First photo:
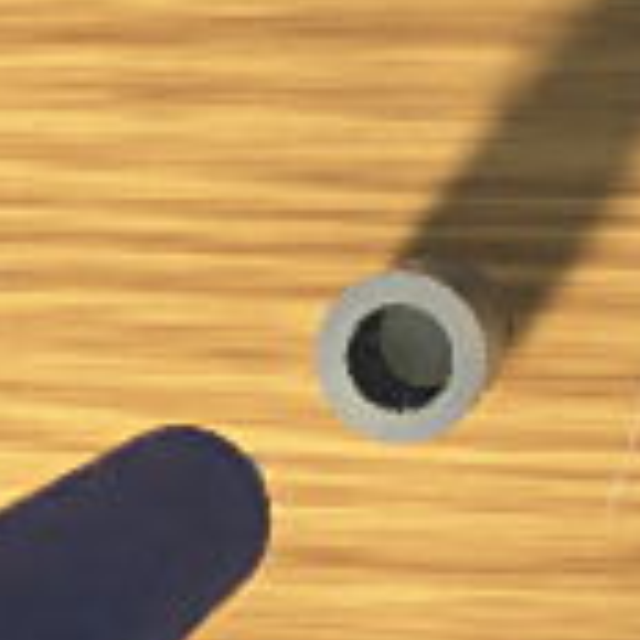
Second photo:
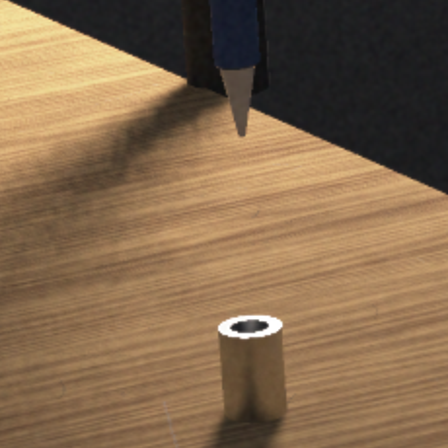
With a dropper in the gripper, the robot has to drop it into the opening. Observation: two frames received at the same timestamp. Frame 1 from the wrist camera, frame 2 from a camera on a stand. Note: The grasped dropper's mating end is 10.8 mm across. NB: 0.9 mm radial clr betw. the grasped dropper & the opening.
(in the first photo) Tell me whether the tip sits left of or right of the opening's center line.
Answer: Left
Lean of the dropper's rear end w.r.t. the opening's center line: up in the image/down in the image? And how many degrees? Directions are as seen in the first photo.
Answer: 0.0°
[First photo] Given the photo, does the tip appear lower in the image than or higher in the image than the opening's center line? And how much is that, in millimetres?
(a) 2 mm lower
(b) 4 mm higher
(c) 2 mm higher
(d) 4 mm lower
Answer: a
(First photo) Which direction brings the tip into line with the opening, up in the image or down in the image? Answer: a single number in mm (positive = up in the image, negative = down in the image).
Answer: 2
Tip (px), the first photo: [253, 464]
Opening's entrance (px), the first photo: [399, 358]
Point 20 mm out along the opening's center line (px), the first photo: [369, 379]
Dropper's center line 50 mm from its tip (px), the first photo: [73, 594]
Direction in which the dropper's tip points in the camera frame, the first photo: [0.19, -0.02, 0.98]
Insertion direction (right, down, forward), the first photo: [0.19, -0.02, 0.98]
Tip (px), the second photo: [242, 136]
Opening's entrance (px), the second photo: [249, 326]
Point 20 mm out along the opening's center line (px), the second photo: [245, 267]
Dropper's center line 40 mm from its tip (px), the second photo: [233, 9]
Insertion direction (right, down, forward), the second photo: [0.14, 0.94, 0.32]
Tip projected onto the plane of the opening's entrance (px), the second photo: [255, 322]
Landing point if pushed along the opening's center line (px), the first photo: [374, 376]
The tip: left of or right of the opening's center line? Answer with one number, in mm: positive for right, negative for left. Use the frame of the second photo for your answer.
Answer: 2
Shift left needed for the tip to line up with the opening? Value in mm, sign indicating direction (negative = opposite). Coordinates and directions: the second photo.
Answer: 2
